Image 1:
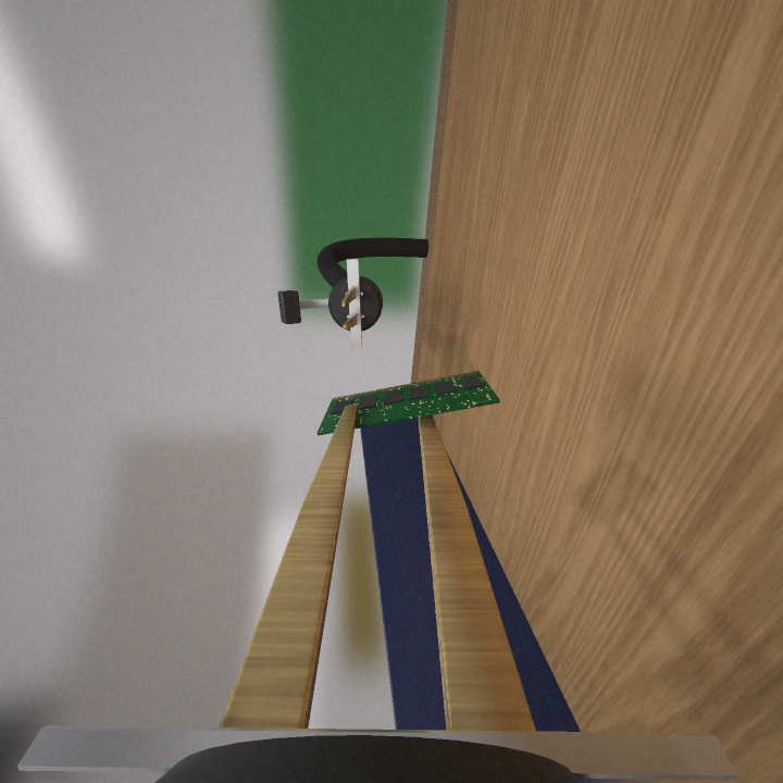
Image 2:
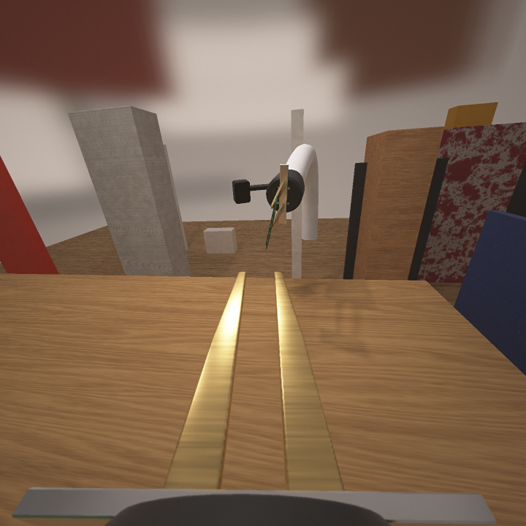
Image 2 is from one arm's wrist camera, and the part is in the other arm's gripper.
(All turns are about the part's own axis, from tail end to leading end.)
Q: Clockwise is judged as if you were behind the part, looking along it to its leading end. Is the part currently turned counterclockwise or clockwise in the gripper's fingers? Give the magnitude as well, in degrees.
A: 12° counterclockwise

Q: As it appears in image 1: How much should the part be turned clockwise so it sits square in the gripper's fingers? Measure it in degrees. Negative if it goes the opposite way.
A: 12

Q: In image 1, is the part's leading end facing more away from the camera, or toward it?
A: away

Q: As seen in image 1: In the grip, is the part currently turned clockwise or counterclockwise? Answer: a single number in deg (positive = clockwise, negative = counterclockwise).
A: -12
